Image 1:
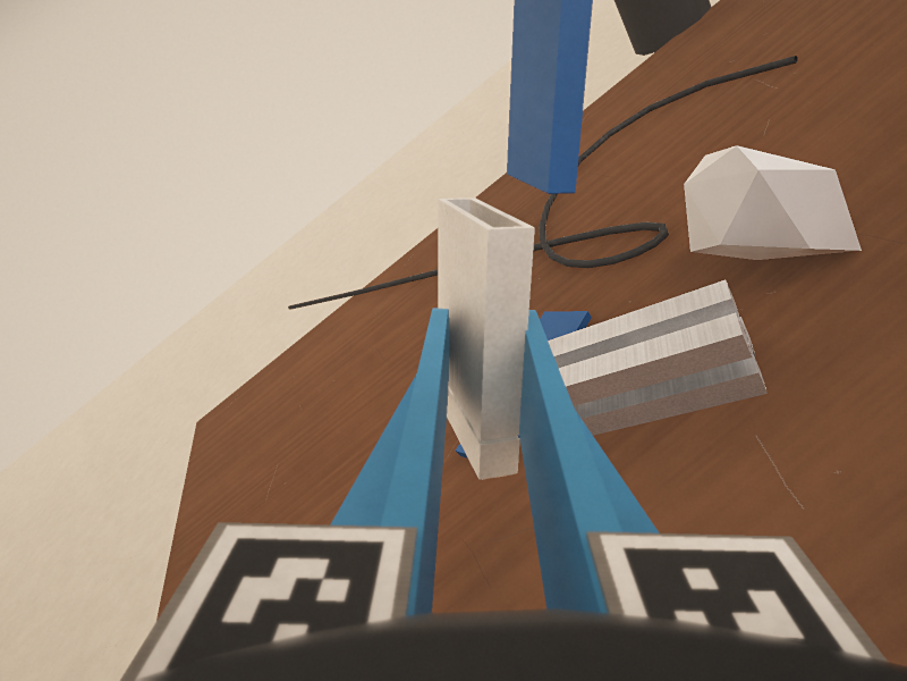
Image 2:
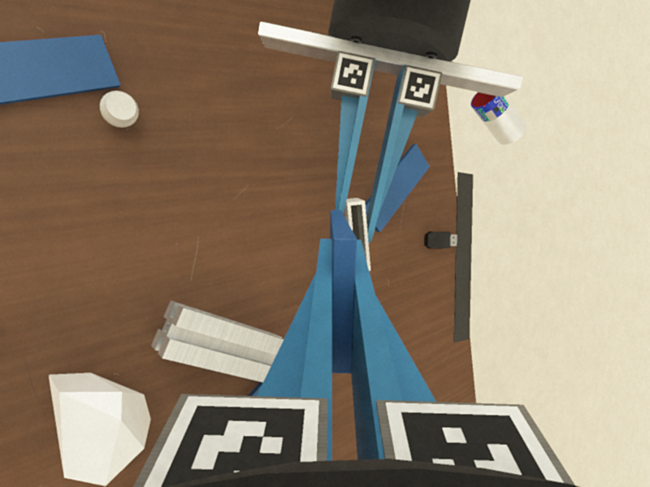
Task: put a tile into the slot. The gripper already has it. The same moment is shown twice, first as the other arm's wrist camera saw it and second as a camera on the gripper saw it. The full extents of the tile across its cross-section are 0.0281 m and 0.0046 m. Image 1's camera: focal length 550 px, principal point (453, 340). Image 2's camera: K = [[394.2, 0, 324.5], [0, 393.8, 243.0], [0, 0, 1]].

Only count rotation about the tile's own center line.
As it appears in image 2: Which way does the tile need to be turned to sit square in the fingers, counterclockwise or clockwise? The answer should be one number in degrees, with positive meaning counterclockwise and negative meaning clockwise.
0
